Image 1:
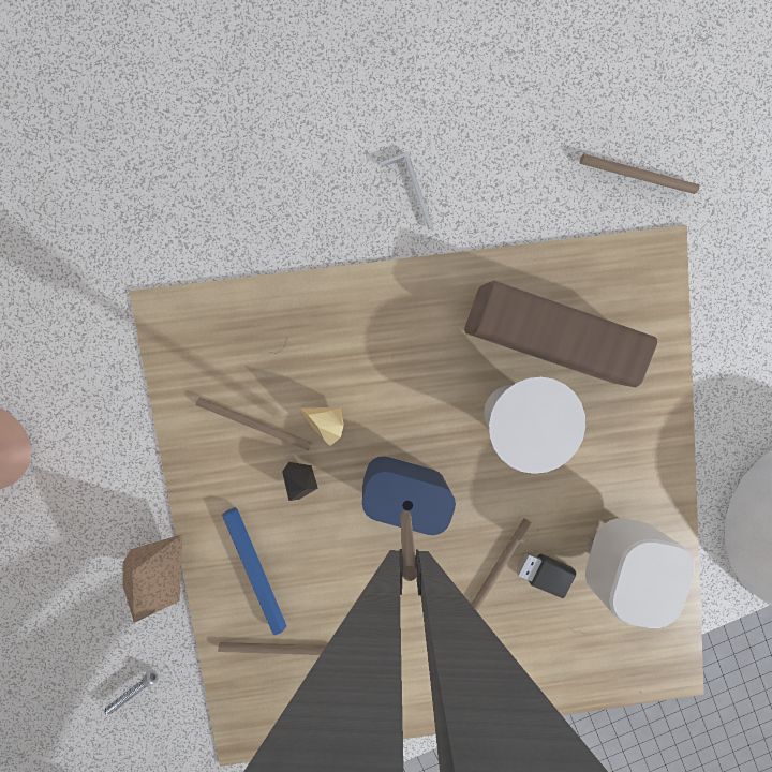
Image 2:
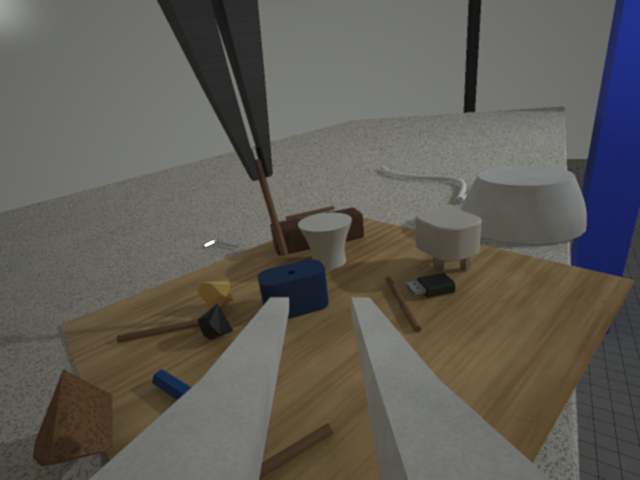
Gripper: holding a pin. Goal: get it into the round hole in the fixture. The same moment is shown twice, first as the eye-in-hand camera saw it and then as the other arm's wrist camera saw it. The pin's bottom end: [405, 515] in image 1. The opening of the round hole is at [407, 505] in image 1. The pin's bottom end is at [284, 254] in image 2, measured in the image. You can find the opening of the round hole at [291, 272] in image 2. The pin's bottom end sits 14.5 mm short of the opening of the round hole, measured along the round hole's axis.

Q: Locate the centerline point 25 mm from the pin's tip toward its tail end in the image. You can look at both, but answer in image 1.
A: [406, 532]
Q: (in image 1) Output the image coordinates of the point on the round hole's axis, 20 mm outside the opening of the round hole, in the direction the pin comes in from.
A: [411, 522]
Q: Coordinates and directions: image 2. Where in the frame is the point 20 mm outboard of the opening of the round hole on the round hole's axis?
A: [287, 246]
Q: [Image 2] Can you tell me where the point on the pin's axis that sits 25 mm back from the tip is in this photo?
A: [274, 220]
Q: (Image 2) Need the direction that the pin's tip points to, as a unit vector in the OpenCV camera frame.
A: [0.24, 0.92, 0.30]
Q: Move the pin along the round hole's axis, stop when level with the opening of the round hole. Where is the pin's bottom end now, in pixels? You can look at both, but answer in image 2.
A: [287, 273]
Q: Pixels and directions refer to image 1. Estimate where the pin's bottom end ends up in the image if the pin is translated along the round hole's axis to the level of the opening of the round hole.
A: [403, 503]
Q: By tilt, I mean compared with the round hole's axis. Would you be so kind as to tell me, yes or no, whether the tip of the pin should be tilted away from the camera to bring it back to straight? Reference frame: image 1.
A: No
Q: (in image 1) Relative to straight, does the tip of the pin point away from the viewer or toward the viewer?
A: away
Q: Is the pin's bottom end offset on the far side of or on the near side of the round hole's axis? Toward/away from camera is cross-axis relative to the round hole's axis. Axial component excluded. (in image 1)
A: Near side
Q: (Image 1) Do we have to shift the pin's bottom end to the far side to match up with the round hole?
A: Yes
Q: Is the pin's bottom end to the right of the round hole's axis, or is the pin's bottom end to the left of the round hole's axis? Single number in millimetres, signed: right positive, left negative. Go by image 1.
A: -2
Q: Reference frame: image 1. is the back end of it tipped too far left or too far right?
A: left
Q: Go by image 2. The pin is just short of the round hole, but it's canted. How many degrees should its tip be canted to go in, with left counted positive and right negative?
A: +7°
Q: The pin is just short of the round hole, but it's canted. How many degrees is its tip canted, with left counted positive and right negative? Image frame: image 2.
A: -7°
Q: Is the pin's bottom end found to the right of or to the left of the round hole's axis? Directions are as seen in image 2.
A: Left
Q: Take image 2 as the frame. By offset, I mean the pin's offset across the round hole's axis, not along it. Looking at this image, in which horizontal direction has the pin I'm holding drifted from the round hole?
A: To the left.
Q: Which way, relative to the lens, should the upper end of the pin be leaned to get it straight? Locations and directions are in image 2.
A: Toward the lens
